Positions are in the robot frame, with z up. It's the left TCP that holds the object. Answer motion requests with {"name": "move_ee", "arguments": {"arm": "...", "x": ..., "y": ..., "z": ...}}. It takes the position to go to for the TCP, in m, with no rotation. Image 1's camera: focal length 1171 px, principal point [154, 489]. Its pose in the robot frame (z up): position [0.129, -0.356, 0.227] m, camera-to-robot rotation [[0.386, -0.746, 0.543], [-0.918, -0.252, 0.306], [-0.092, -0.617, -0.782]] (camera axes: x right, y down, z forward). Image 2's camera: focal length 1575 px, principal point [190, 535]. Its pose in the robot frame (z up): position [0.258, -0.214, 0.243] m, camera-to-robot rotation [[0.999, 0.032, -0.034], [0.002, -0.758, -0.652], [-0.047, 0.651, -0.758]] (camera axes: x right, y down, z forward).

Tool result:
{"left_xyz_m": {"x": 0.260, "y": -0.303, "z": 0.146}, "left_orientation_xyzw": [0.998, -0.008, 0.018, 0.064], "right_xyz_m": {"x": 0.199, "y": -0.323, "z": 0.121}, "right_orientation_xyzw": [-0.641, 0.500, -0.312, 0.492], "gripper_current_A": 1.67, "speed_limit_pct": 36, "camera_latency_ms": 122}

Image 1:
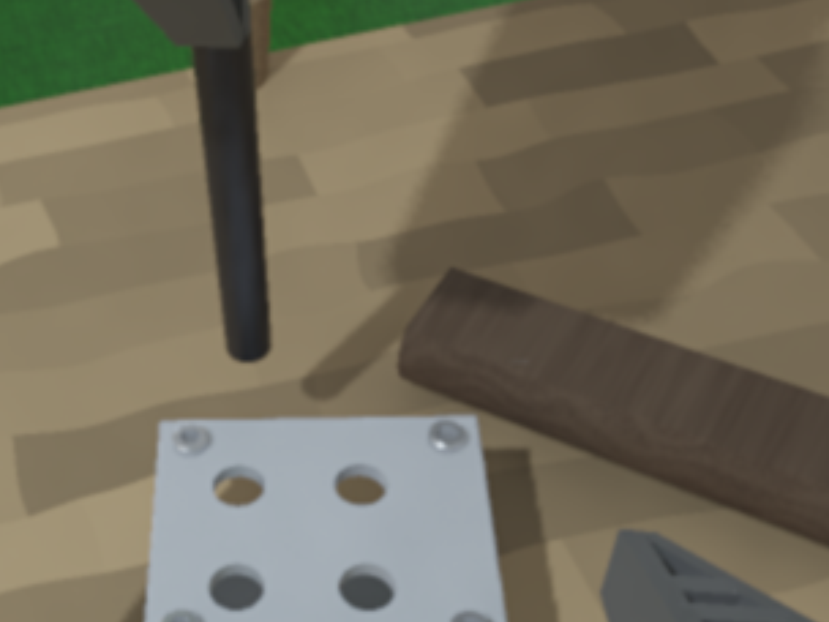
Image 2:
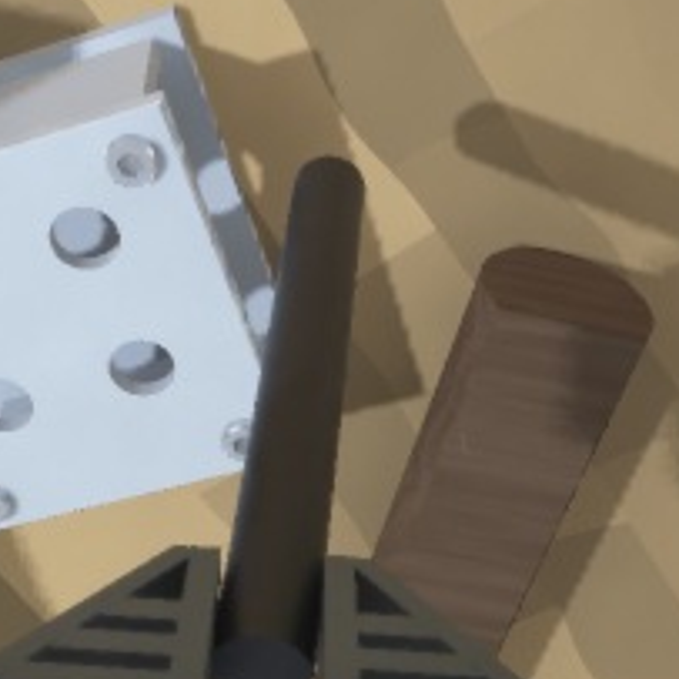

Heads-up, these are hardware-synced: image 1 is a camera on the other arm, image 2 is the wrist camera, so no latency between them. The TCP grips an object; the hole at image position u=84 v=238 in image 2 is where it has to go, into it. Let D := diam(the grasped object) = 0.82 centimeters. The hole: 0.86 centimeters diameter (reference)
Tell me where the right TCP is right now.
{"x": 0.199, "y": -0.323, "z": 0.121}
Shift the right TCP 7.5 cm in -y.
{"name": "move_ee", "arguments": {"arm": "right", "x": 0.199, "y": -0.398, "z": 0.121}}
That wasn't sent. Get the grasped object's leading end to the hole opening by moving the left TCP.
{"name": "move_ee", "arguments": {"arm": "left", "x": 0.231, "y": -0.312, "z": 0.144}}
